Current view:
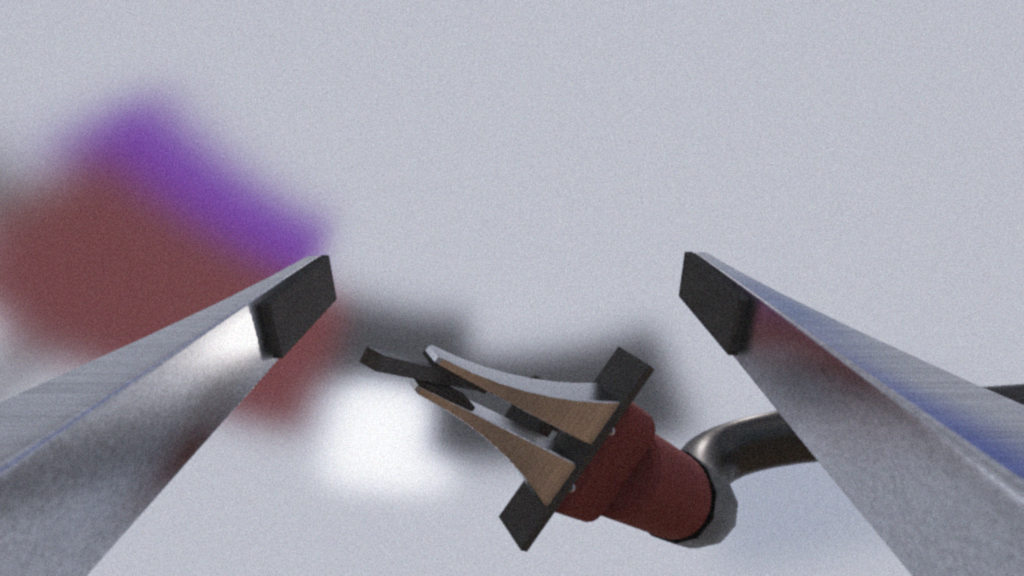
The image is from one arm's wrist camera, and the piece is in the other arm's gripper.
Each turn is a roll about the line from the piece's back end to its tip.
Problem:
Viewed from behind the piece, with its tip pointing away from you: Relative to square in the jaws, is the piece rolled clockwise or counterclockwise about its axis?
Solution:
Clockwise
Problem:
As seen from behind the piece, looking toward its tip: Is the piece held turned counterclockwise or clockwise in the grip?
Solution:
Clockwise
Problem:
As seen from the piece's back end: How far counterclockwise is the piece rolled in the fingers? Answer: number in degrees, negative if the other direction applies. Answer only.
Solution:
-12
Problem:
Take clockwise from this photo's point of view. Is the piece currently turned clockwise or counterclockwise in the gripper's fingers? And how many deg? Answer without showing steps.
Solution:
Counterclockwise, 12°
